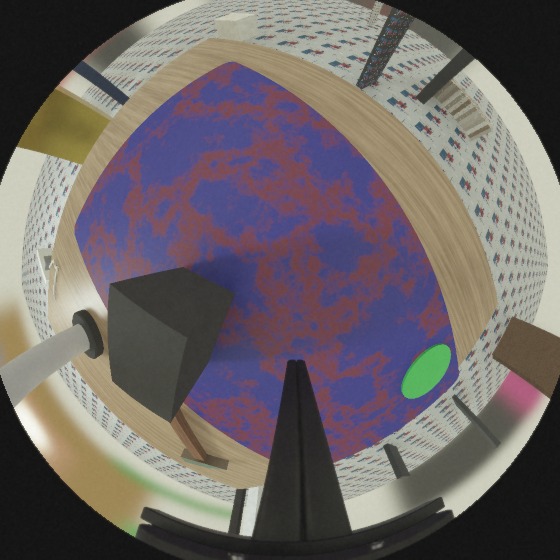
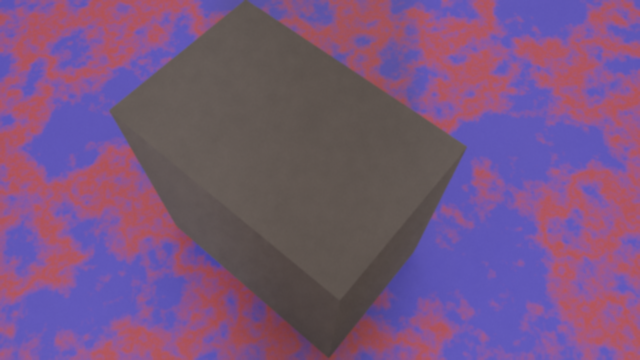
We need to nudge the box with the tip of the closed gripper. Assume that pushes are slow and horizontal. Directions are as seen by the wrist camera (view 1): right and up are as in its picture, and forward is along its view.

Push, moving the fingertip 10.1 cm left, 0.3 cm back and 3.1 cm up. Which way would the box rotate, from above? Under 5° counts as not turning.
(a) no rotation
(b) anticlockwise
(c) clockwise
b
